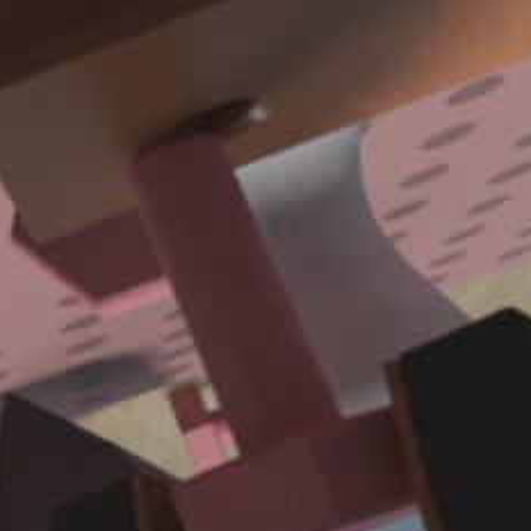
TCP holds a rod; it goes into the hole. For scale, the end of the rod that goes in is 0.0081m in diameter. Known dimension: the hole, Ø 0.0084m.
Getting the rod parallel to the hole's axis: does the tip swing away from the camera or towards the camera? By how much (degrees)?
0°

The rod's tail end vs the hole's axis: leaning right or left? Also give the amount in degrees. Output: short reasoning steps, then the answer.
Tip at (167,145)
30 mm back along its center line: (321,508)
If it were straight, that would be at (321,508)
The difference has a component of 0.0 px left
At about 13.92 px/mm, that's 0.0 / 13.92 = 0.0 mm
Its tail end leans asin(0.0 / 30) = 0° that way
Answer: 0°
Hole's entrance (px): (213,127)
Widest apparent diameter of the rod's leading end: 70 px
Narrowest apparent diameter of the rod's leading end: 20 px
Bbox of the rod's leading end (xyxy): [134, 129, 200, 161]
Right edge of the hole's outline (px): (262,107)
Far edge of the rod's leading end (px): (171,154)

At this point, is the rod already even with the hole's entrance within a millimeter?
Yes
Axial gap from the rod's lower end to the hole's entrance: 0.1 mm
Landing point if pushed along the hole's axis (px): (166,144)
